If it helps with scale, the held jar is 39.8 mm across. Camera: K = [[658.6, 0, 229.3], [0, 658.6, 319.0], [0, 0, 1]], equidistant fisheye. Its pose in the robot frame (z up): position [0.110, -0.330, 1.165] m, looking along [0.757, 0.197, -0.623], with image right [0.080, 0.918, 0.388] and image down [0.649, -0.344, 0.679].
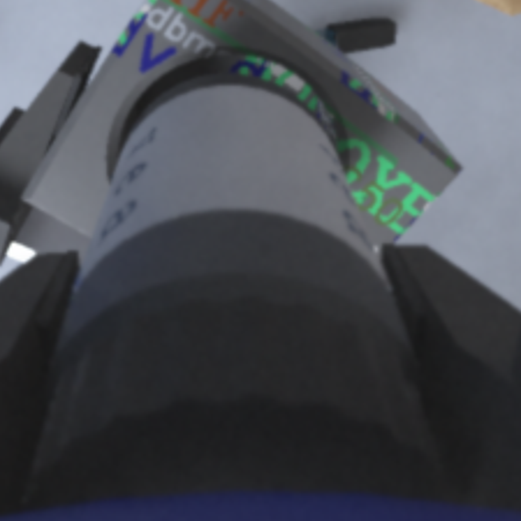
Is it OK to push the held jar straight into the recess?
Yes. It's lined up and straight, so guide it straight in.
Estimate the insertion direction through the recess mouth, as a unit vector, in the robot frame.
[0.23, 0.35, -0.91]
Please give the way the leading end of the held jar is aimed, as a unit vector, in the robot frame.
[0.23, 0.35, -0.91]
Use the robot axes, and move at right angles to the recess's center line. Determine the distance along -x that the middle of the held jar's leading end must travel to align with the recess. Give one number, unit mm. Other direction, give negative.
-0.3
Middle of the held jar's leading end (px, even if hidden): (228, 172)
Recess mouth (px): (228, 165)
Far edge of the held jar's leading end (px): (230, 253)
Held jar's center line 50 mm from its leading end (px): (232, 332)
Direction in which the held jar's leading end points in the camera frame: [-0.01, -0.58, 0.81]
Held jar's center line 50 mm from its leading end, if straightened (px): (232, 332)
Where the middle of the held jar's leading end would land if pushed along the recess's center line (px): (228, 164)
